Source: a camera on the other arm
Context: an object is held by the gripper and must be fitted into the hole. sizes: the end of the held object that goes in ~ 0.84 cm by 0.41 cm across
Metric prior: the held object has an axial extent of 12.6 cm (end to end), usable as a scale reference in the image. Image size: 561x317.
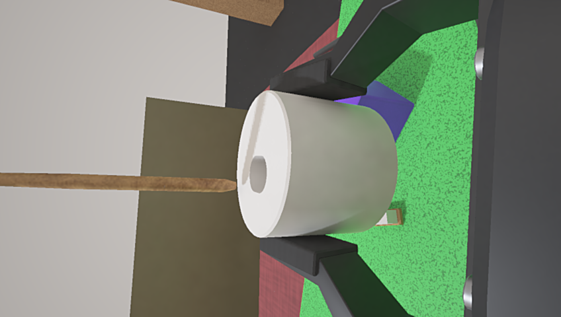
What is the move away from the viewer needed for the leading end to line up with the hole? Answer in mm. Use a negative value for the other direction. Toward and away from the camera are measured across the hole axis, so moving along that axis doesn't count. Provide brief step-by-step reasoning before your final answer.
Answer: Leading end at (234, 185), hole at (257, 173)
Gap along the axis ≈ 3.0 mm
Pushed straight in, it lands at (242, 186)
Its miss has a component of 14.2 px away from the viewer
Scale that way ≈ 0.92 px/mm
Offset = 14.2 / 0.92 = 15.4 mm
Final answer: -15.4
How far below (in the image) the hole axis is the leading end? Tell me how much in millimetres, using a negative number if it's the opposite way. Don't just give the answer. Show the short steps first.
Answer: Leading end at (234, 185), hole at (257, 173)
Gap along the axis ≈ 3.0 mm
Pushed straight in, it lands at (242, 186)
Its miss has a component of 12.7 px toward the bottom of the picture
Scale that way ≈ 2.91 px/mm
Offset = 12.7 / 2.91 = 4.4 mm
Final answer: 4.4
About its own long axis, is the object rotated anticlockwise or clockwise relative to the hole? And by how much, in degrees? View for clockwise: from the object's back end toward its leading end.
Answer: 12 degrees anticlockwise
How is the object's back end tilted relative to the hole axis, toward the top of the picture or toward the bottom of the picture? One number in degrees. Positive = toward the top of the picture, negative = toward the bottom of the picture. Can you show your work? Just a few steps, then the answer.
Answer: Leading end at (234, 185)
50 mm back along its center line: (70, 181)
If it were straight, that would be at (69, 181)
The difference has a component of 0.1 px toward the bottom of the picture
At about 3.38 px/mm, that's 0.1 / 3.38 = 0.0 mm
Its back end leans asin(0.0 / 50) = 0° that way
Final answer: 0
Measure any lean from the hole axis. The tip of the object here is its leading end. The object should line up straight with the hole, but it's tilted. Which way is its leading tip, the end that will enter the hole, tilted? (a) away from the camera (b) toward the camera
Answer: b
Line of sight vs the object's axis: 76 degrees
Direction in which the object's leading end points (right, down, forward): [0.92, 0.06, 0.38]
